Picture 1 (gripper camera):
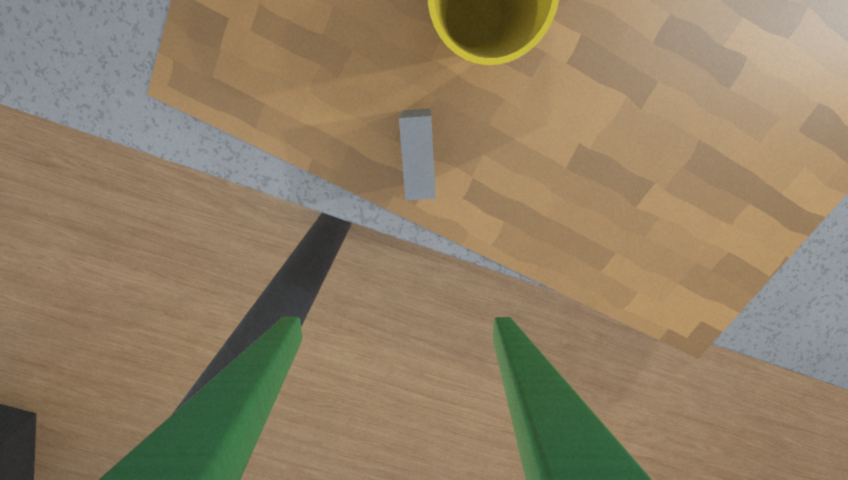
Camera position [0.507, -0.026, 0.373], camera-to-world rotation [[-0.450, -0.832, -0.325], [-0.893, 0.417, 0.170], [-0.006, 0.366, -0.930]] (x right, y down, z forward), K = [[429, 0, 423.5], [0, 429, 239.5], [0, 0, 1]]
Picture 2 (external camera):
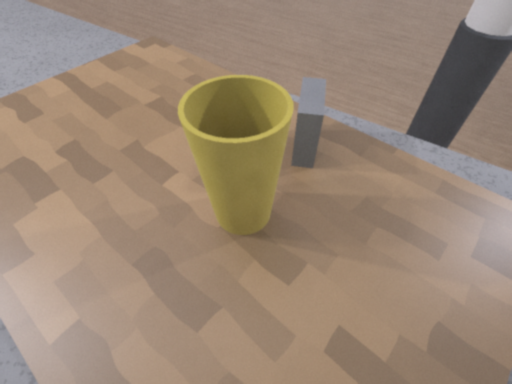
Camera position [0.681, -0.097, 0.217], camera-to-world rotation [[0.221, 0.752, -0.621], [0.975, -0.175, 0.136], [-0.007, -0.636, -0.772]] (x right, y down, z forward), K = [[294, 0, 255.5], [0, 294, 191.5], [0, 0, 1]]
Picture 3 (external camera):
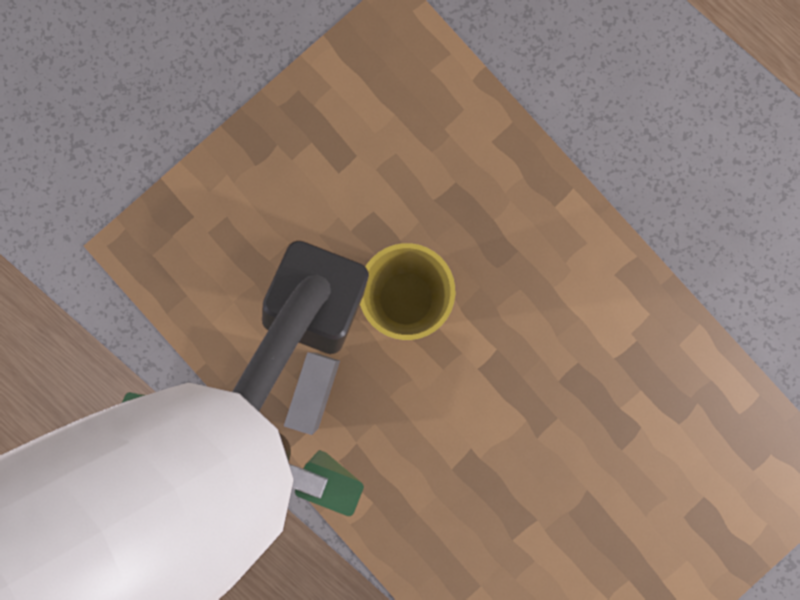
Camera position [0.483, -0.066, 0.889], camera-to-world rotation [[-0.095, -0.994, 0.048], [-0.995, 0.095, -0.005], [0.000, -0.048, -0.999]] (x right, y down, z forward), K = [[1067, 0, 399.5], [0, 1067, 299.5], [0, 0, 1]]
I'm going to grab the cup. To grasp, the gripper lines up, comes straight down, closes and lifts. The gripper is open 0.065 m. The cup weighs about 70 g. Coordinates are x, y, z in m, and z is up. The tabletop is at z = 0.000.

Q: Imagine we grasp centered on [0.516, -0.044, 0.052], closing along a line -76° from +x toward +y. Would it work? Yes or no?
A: Yes
